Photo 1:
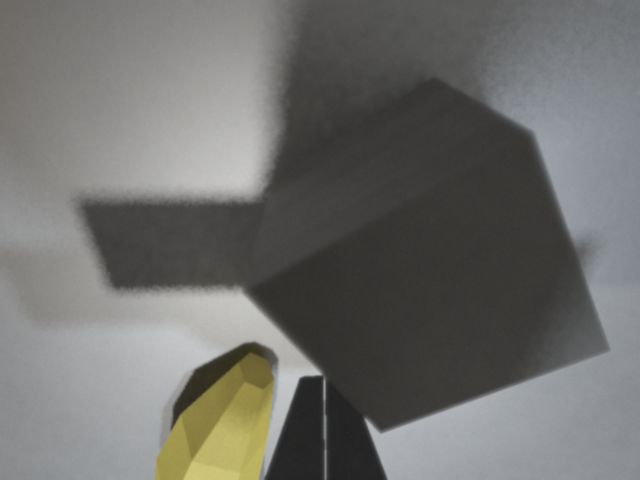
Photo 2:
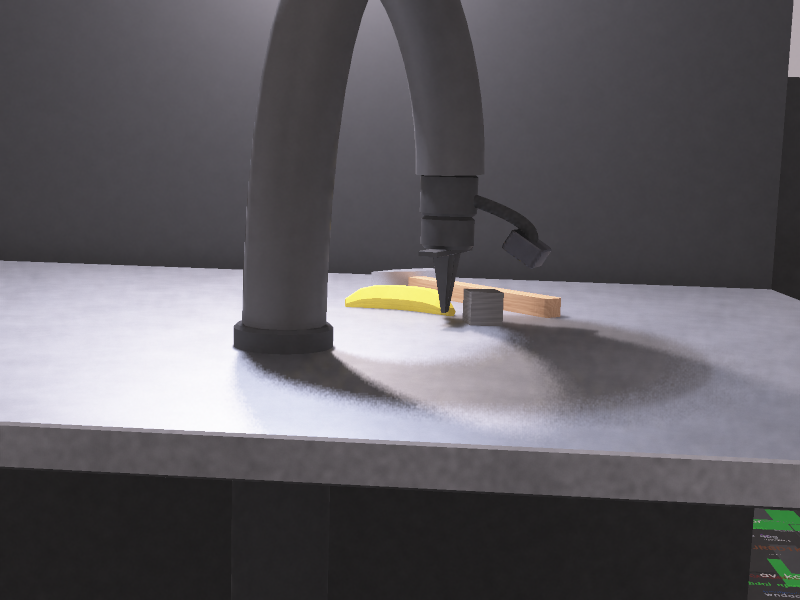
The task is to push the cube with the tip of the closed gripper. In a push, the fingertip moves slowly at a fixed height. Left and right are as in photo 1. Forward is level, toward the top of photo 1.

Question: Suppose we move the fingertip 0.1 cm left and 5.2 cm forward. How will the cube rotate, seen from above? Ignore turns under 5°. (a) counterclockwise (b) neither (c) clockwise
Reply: c
